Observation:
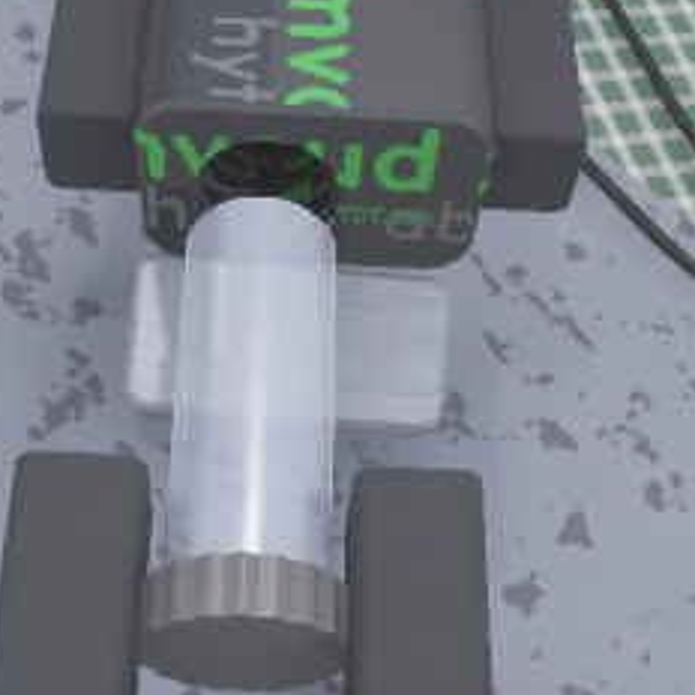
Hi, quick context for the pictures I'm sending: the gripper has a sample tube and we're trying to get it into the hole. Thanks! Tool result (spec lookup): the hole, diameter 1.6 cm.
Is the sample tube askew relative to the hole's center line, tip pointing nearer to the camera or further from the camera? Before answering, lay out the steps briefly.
Tip at [261, 240]
30 mm back along its center line: [250, 503]
If it were straight, that would be at [250, 495]
The difference has a component of 8.2 px further from the camera
At about 5.56 px/mm, that's 8.2 / 5.56 = 1.5 mm
Its back end leans asin(1.5 / 30) = 3° that way, so its tip points nearer to the camera
Final answer: Nearer

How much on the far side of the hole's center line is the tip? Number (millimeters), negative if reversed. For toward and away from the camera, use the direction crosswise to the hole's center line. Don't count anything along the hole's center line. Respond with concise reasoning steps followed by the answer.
Tip at [261, 240], hole at [267, 193]
Gap along the axis ≈ 12.0 mm
Pushed straight in, it lands at [265, 154]
Its miss has a component of 38.9 px nearer to the camera
Scale that way ≈ 6.59 px/mm
Offset = 38.9 / 6.59 = 5.9 mm
Final answer: -5.9

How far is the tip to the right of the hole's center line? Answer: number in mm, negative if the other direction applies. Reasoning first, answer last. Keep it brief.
Tip at [261, 240], hole at [267, 193]
Gap along the axis ≈ 12.0 mm
Pushed straight in, it lands at [265, 154]
Its miss has a component of 3.1 px to the left
Scale that way ≈ 9.26 px/mm
Offset = 3.1 / 9.26 = 0.3 mm
Final answer: -0.3
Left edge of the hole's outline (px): [194, 189]
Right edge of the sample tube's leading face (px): [327, 244]
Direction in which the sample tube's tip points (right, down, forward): [0.01, -0.88, 0.47]
